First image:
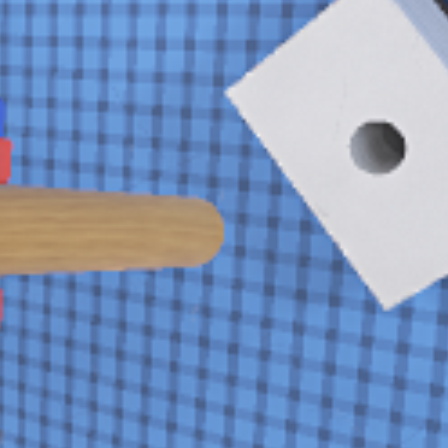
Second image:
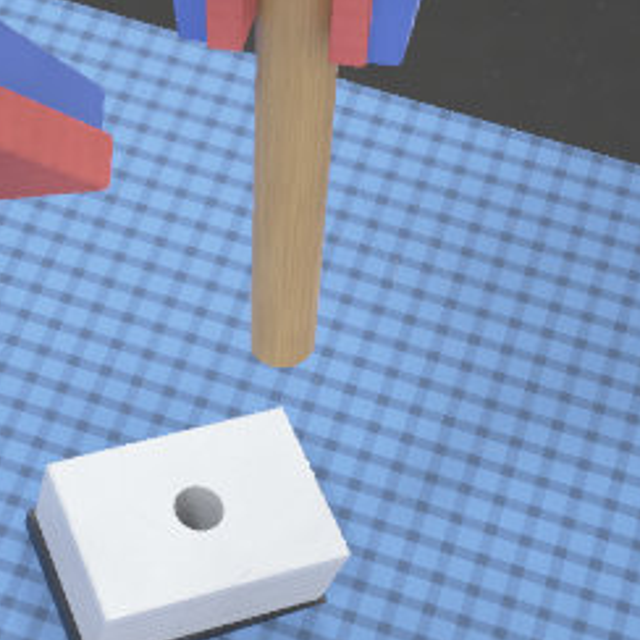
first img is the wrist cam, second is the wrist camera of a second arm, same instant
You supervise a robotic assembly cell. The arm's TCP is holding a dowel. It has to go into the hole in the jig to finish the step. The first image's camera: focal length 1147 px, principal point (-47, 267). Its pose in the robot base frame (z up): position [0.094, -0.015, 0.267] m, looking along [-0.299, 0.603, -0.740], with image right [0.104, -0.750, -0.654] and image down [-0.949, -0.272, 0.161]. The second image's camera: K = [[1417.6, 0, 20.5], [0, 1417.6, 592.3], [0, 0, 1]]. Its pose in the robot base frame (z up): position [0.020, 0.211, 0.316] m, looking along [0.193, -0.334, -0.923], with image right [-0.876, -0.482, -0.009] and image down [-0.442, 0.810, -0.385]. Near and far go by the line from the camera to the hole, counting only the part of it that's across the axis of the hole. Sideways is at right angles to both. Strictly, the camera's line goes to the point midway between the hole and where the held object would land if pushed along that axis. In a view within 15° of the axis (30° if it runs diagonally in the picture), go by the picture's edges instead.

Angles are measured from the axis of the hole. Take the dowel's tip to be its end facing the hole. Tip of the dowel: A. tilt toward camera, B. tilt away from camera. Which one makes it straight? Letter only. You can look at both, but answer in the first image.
A

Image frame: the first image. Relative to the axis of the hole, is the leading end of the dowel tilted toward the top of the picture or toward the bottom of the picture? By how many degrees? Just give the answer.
Down, 12 degrees

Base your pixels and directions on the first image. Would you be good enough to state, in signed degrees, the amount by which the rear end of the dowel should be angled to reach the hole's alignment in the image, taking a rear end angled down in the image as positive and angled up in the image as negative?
+12°

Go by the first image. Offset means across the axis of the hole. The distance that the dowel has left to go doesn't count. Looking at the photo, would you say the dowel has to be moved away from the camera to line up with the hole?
No
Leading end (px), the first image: (191, 231)
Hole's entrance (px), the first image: (377, 147)
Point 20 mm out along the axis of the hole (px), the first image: (345, 165)
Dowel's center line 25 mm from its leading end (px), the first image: (117, 231)
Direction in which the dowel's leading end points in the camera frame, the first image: [0.60, -0.02, 0.80]
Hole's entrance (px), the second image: (198, 508)
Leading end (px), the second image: (282, 341)
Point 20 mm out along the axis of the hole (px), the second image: (218, 464)
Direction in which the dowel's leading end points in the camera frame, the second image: [0.13, 0.48, 0.87]
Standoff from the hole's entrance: 74.6 mm
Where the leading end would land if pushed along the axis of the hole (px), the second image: (194, 534)
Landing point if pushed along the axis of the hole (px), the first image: (345, 150)
